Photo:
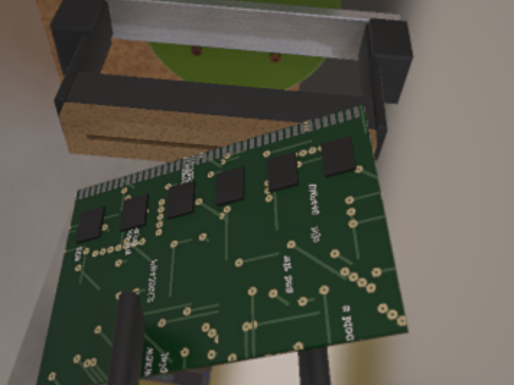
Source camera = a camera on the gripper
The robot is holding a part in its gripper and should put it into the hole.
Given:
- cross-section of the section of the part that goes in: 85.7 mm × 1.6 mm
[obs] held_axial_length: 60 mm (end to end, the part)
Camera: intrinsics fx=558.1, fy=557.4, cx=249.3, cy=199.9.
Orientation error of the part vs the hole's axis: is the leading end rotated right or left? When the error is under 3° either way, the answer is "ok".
Left
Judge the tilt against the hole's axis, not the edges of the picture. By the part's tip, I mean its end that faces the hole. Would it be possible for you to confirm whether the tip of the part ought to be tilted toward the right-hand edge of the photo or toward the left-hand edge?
It ought to be tilted toward the right-hand edge.
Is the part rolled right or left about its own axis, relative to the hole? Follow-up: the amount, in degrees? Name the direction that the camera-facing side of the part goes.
26° left
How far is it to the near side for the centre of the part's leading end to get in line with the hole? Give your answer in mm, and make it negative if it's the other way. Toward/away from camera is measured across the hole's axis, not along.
-21
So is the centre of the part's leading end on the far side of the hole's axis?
No
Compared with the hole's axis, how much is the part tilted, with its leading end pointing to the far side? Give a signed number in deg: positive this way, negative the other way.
-2
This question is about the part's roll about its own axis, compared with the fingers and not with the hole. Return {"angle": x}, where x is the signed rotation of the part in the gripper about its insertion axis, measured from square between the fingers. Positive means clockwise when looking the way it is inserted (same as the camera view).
{"angle": -26}
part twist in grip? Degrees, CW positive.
-26°
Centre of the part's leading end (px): [209, 152]
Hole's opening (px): [217, 149]
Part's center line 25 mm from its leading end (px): [206, 228]
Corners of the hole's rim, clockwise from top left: [89, 135], [345, 158], [344, 163], [91, 140]
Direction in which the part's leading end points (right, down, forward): [-0.02, -0.80, 0.60]
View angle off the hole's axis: 46°
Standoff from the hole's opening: 22 mm
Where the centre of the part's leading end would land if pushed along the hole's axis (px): [218, 99]
